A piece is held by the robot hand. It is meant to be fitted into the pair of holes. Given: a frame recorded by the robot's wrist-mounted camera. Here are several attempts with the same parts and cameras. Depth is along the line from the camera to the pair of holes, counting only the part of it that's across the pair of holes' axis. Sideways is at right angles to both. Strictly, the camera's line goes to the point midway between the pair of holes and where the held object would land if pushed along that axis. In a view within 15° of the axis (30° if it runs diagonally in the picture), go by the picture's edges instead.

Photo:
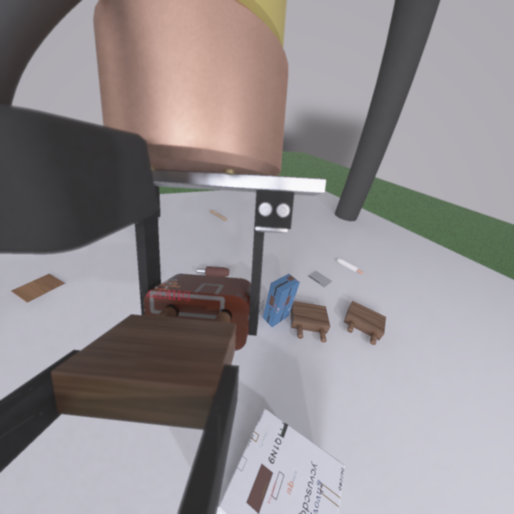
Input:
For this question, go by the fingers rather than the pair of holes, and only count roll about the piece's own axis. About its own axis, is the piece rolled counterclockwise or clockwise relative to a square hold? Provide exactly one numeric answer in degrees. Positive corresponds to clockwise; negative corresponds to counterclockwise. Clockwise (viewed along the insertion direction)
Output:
0.0
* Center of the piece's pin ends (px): [196, 315]

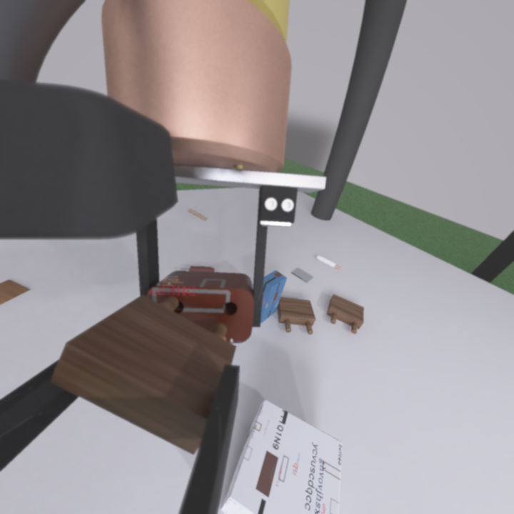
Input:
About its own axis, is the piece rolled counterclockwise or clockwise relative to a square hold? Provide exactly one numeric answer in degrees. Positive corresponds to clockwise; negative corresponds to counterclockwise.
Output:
26.4
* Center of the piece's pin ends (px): [196, 315]

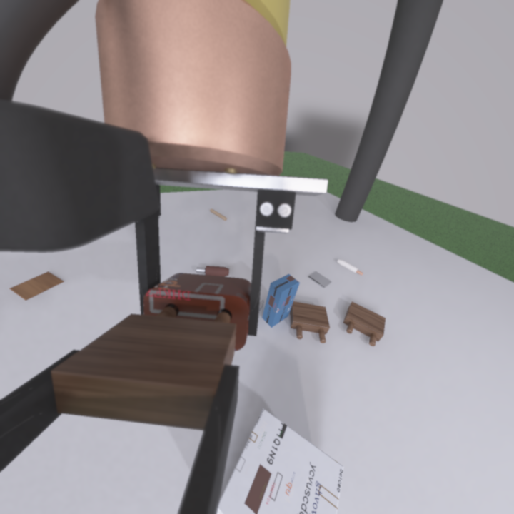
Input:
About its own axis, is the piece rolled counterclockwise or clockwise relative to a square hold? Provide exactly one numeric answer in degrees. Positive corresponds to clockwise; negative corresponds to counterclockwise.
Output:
0.6
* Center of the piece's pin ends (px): [196, 315]

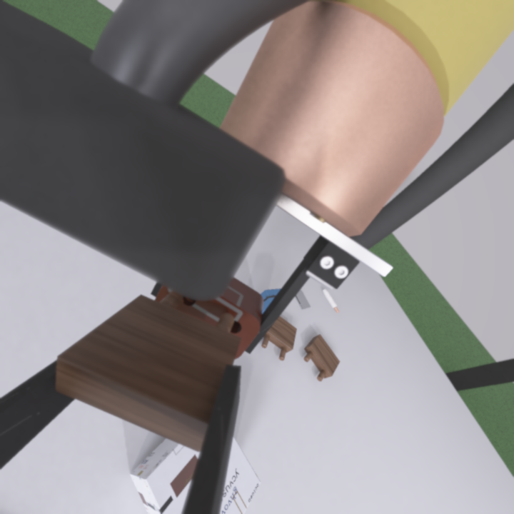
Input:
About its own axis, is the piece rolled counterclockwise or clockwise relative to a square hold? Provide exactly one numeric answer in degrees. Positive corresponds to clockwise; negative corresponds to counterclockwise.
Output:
19.1
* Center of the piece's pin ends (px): [202, 307]

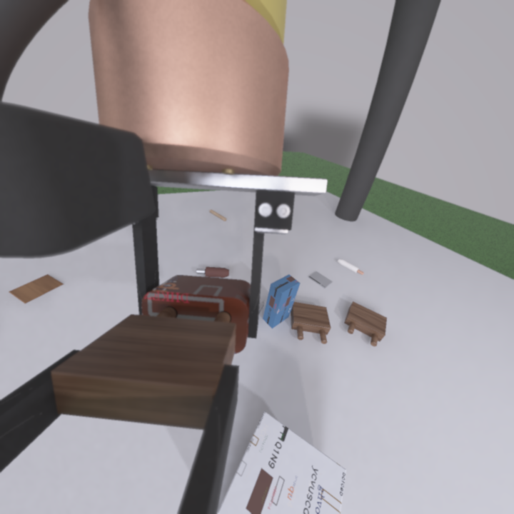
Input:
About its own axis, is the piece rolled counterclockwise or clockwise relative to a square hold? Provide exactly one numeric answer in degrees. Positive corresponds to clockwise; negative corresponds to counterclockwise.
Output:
0.0
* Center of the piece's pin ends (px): [196, 315]

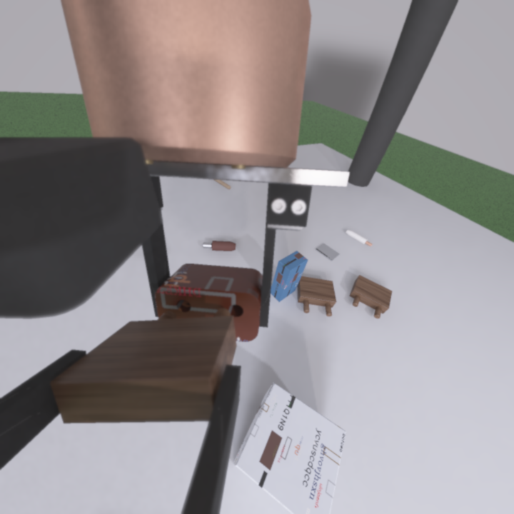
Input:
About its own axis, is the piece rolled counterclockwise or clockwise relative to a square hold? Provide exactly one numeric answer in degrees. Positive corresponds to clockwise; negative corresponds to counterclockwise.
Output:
-8.5
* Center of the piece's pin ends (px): [196, 315]

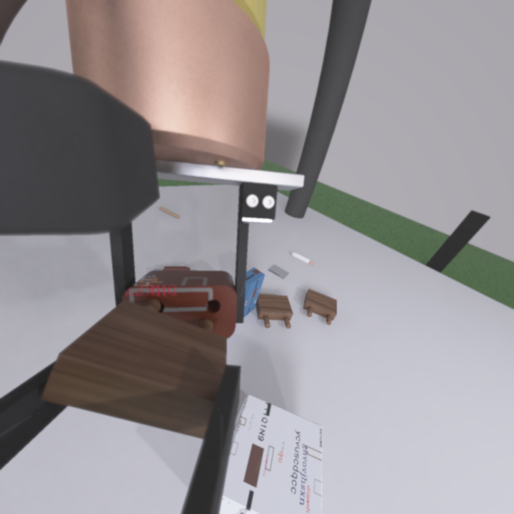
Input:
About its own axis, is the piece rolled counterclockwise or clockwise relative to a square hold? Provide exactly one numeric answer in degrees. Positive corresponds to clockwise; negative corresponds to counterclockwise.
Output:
23.6
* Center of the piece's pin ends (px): [180, 315]

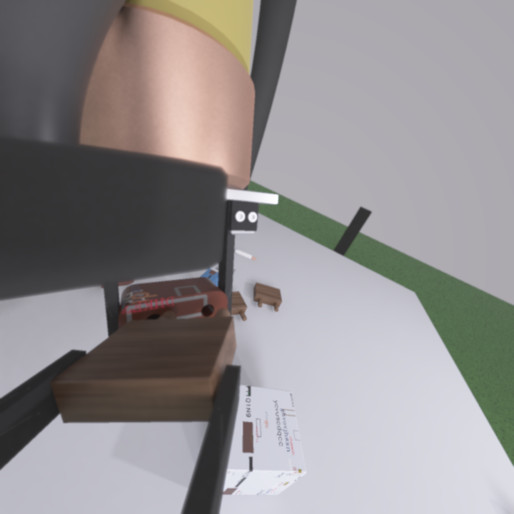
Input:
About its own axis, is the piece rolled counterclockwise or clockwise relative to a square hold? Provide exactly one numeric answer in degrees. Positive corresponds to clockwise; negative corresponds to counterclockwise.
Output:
-8.1
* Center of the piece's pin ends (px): [196, 315]
